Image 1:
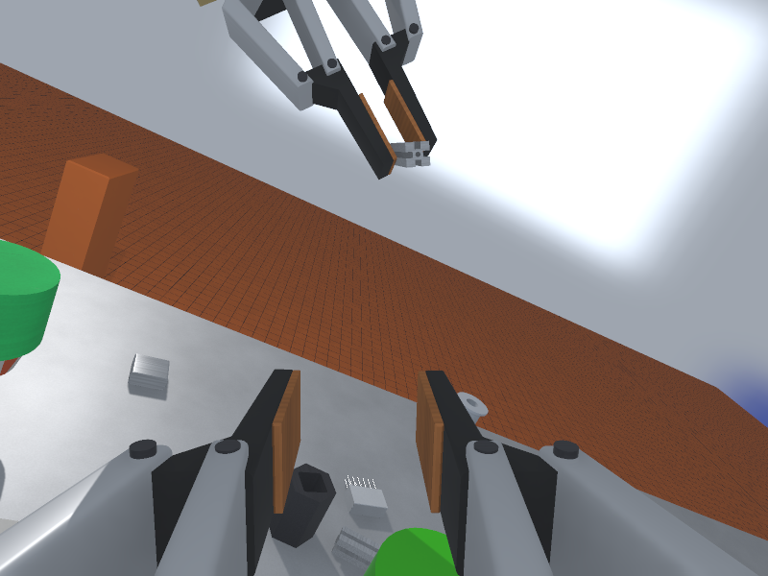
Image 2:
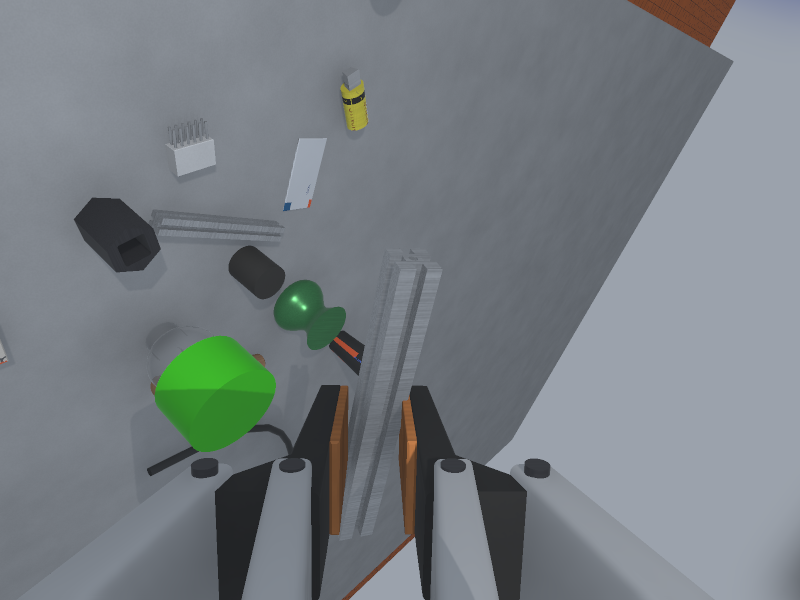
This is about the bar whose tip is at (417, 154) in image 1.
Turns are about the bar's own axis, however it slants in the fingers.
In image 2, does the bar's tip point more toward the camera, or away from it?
Away

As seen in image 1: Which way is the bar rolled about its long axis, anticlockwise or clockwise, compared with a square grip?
Clockwise

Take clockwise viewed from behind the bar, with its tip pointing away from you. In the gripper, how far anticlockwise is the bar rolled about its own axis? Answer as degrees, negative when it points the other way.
19.3

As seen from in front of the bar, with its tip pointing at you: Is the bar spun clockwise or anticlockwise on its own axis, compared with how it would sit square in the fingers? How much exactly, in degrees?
19.3° clockwise

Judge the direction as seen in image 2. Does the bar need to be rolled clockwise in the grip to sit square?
Yes
